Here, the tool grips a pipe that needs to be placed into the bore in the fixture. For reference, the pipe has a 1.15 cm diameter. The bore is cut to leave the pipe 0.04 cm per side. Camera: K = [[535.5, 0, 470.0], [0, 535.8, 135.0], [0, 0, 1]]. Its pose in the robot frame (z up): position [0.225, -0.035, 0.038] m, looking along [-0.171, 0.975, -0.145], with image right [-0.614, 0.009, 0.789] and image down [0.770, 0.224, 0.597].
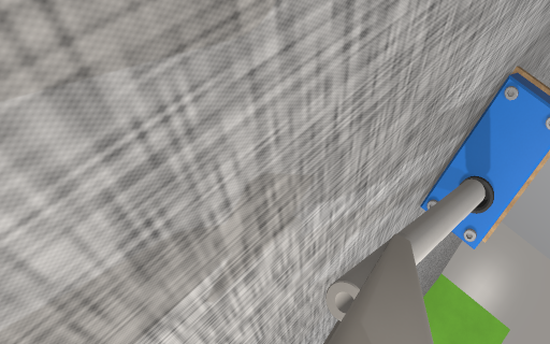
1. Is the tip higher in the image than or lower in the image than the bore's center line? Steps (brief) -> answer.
Tip at (472, 192), bore at (474, 195)
Gap along the axis ≈ 6.9 mm
Pushed straight in, it lands at (477, 187)
Its miss has a component of 7.9 px toward the top of the picture
Scale that way ≈ 2.15 px/mm
Offset = 7.9 / 2.15 = 3.7 mm
=> Higher

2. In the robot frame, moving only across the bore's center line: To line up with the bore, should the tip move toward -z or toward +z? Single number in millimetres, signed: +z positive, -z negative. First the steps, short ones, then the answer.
Move to the right ≈ -1.1 mm, along [-0.49, -0.27, 0.83]
Move toward the bottom of the picture ≈ 3.7 mm, along [0.73, 0.39, 0.56]
z: -1.1 × 0.83 + 3.7 × 0.56 = 1.2 mm
=> 1.2

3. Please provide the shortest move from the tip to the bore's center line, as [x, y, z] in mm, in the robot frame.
[3.2, 1.7, 1.2]

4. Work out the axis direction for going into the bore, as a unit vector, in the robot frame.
[-0.48, 0.88, 0.00]

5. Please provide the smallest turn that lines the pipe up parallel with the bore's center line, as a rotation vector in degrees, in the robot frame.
[0, 0, 0]

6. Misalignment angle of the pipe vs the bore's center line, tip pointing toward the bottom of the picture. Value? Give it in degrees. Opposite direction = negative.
1
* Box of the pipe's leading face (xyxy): [460, 179, 485, 204]
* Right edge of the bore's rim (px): (487, 196)
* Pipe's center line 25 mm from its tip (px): (453, 208)
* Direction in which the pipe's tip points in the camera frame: [0.30, -0.16, 0.94]
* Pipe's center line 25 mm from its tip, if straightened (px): (453, 209)
